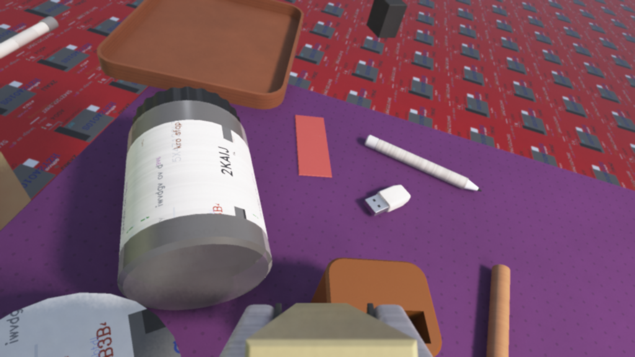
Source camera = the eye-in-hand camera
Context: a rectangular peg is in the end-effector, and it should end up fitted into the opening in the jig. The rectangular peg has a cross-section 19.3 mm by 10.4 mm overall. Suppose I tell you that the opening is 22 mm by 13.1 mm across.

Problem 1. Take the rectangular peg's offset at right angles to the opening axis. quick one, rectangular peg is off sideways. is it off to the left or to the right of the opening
to the left
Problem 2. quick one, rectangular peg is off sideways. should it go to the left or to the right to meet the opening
to the right
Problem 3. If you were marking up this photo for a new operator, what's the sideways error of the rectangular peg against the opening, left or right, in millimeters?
Left, 34.3 mm
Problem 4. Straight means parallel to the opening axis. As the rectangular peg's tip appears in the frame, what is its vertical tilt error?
Tip tilted up
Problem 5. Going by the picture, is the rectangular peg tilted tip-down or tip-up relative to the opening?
tip-up
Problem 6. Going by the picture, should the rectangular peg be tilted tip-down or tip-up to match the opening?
tip-down
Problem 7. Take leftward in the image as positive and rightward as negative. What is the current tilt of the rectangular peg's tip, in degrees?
-10°
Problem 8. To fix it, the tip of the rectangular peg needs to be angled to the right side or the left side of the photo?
It needs to be angled to the left side.
